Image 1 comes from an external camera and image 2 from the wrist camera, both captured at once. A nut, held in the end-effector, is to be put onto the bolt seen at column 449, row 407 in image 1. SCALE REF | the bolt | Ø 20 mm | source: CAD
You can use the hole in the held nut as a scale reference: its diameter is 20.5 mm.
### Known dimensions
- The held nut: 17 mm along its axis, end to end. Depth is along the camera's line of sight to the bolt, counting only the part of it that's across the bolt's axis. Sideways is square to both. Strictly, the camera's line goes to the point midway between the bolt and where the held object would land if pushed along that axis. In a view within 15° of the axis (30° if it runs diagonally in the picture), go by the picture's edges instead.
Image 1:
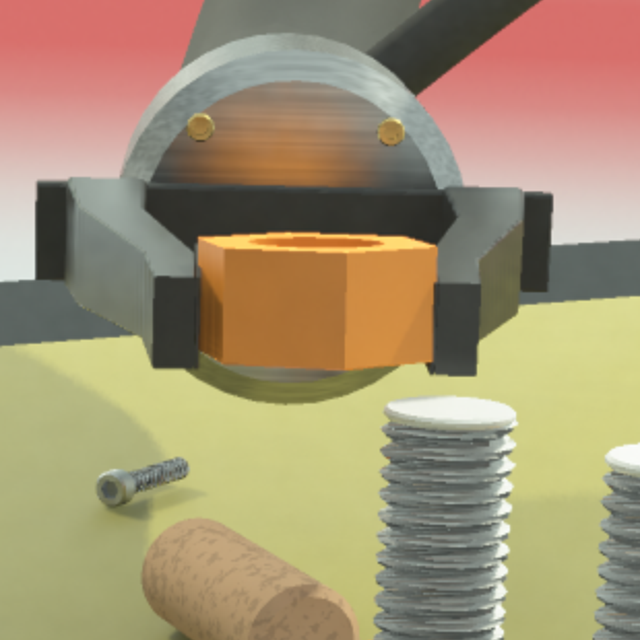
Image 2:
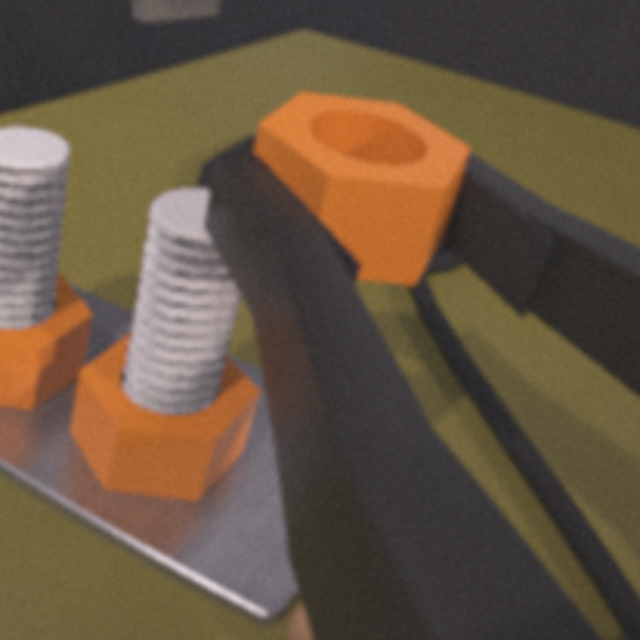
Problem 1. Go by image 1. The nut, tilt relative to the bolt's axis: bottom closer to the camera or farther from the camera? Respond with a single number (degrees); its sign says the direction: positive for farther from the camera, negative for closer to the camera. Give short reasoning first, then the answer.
Bottom at (313, 356)
10 mm back along its center line: (315, 289)
If it were straight, that would be at (316, 290)
The difference has a component of 0.5 px farther from the camera
At about 1.0 px/mm, that's 0.5 / 1.0 = 0.5 mm
Its upper end leans asin(0.5 / 10) = 3° that way, so its bottom points closer to the camera
So: -3
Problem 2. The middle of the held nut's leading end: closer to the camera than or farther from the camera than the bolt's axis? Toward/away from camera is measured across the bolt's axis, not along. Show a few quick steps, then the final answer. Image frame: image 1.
Image 1: bottom at (313, 356), bolt at (449, 407)
Image 2: bottom at (344, 228), bolt at (204, 210)
Let g be the gap along the axis, d the offset away from image 1's camera, and s the offset to the right in image 1
s ≈ -20.3 mm
In image 1 it looks 6.8 mm out along the axis: 0.98 g + 0.18 d = 6.8
In image 2 it looks 0.3 mm out along the axis: 0.9 g - 0.41 d - 0.15 s = 0.3
Solving: g = 4.1 mm, d = 15.6 mm
So: farther
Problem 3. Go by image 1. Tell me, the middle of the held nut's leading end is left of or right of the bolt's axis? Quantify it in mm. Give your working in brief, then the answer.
Bottom at (313, 356), bolt at (449, 407)
Gap along the axis ≈ 4.1 mm
Pushed straight on, it lands at (312, 383)
Its miss has a component of 138.0 px left
Scale that way ≈ 6.78 px/mm
Offset = 138.0 / 6.78 = 20.4 mm
So: 20.4 mm left
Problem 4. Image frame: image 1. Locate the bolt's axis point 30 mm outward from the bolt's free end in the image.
(460, 200)
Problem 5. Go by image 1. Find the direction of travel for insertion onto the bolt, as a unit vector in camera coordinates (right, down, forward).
[-0.02, 0.96, 0.28]
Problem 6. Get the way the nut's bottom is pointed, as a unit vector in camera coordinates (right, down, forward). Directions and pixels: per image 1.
[-0.01, 0.97, 0.23]
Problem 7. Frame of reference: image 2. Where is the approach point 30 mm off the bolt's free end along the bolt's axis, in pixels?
(227, 50)
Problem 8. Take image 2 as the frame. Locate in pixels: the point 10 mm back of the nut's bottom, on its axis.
(358, 175)
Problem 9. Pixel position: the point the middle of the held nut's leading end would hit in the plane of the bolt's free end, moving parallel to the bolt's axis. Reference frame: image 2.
(339, 249)
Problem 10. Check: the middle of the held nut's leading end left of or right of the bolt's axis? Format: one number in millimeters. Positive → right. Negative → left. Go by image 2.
25.1
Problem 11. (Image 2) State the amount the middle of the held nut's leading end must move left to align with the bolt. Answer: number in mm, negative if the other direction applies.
25.1
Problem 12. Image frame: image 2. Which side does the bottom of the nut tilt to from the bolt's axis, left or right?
left
